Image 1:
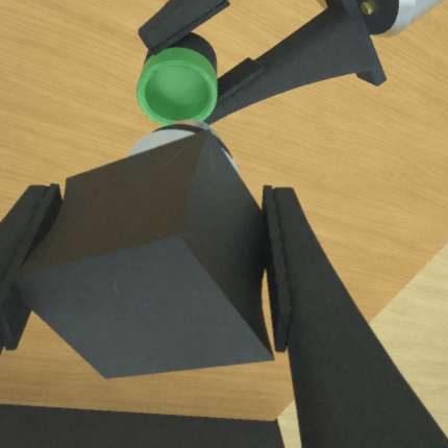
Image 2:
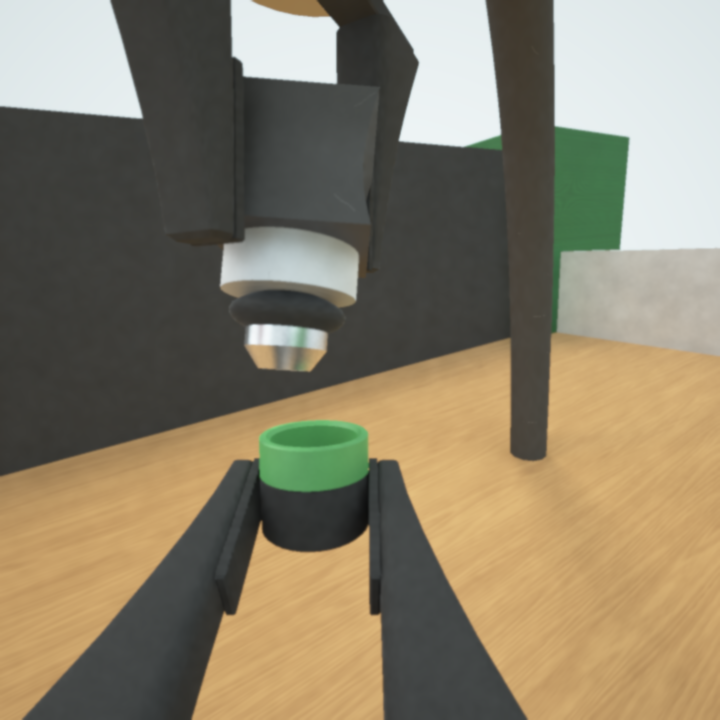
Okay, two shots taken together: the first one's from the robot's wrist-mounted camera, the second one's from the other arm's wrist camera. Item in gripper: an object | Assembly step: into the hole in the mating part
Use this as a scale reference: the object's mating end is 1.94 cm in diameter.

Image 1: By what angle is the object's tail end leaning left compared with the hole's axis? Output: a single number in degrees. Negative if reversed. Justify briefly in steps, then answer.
Tip at [195, 135]
50 mm back along its center line: [146, 286]
If it were straight, that would be at [184, 289]
The difference has a component of 38.3 px left
At about 4.85 px/mm, that's 38.3 / 4.85 = 7.9 mm
Its tail end leans asin(7.9 / 50) = 9° that way, so its tip points right
Answer: 9
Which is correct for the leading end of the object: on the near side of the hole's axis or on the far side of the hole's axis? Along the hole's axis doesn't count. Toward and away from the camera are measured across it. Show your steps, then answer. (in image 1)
Image 1: tip at [195, 135], hole at [176, 96]
Image 2: tip at [284, 369], hole at [314, 432]
Let g be the gap along the axis, d the offset away from image 1's camera, and s the offset to the right in image 1
s ≈ 7.4 mm
In image 1 it looks 11.1 mm out along the axis: 0.56 g + 0.83 d - 0.04 s = 11.1
In image 2 it looks 15.2 mm out along the axis: 0.96 g + 0.18 d - 0.2 s = 15.2
Solving: g = 16.9 mm, d = 2.3 mm
Answer: Far side
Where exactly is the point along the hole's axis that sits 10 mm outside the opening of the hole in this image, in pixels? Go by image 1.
[173, 113]
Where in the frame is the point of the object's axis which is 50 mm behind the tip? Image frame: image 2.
[299, 168]
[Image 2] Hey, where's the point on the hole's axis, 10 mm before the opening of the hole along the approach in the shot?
[313, 393]
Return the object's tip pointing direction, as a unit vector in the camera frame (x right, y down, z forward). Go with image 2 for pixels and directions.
[-0.06, 1.00, -0.06]
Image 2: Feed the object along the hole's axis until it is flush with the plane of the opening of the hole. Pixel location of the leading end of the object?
[286, 438]
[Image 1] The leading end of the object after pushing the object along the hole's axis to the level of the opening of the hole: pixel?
[197, 104]
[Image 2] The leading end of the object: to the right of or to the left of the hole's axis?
Left
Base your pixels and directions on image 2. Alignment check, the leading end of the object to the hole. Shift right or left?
Right
